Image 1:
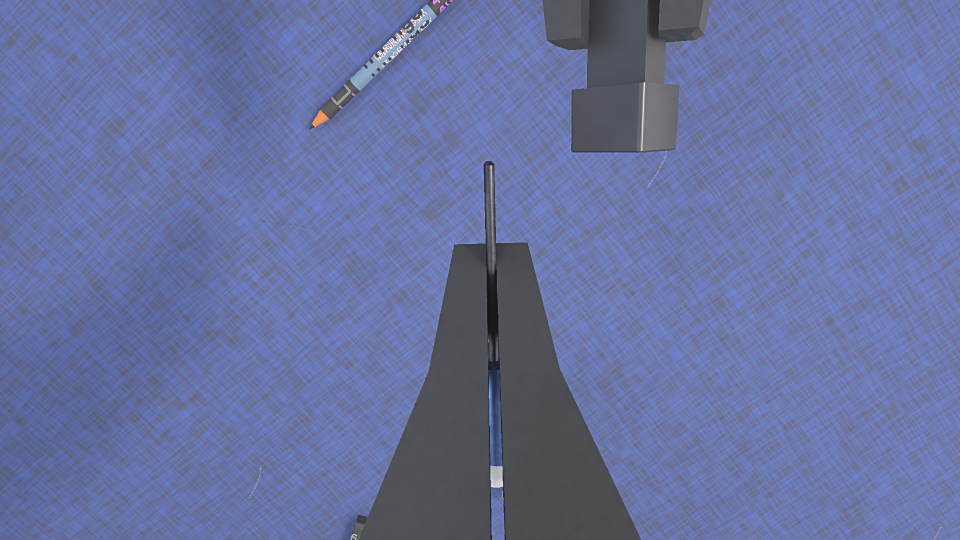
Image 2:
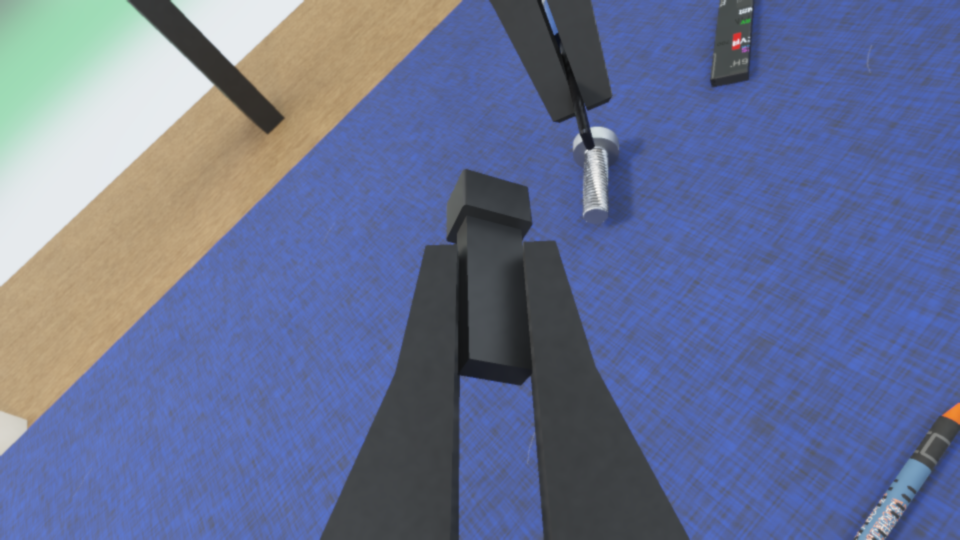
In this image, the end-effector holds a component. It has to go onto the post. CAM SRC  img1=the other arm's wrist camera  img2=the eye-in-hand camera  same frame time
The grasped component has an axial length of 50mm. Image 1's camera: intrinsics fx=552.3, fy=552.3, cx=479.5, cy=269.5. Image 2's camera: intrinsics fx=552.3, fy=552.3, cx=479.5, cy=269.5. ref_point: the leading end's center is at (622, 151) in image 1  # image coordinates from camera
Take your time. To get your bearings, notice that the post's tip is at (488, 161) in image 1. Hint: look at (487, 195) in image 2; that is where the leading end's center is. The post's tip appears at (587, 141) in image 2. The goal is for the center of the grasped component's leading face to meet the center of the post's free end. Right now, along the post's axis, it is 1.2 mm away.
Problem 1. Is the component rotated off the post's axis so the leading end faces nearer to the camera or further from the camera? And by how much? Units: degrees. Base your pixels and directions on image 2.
nearer, 1°

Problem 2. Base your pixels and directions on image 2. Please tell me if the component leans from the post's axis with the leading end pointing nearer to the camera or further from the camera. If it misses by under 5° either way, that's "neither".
neither

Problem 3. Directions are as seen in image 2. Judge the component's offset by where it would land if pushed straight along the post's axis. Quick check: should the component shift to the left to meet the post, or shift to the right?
It should shift to the right.

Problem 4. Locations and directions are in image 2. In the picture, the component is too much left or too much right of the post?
Too much left

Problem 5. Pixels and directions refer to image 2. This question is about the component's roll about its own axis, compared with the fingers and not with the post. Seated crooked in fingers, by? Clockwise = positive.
+24°

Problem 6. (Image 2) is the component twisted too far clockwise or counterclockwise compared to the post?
counterclockwise

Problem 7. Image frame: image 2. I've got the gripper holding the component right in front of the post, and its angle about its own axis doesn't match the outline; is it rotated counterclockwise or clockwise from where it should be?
It's rotated 41° counterclockwise from where it should be.

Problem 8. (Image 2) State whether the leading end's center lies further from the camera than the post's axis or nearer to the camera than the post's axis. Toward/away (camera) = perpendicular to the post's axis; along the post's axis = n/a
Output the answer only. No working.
further

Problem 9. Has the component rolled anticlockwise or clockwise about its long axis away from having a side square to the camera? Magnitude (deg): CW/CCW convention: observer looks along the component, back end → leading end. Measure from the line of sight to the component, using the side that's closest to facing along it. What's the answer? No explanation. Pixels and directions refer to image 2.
clockwise, 24°

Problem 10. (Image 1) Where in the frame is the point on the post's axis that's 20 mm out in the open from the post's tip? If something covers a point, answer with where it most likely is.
(486, 55)

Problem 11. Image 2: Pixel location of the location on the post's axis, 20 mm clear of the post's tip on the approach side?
(601, 200)

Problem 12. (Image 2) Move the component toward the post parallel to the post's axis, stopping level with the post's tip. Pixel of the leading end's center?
(486, 192)

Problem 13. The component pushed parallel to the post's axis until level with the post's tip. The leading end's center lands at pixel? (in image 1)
(622, 156)

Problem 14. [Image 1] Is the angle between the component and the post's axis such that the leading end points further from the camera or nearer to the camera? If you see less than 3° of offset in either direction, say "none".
none
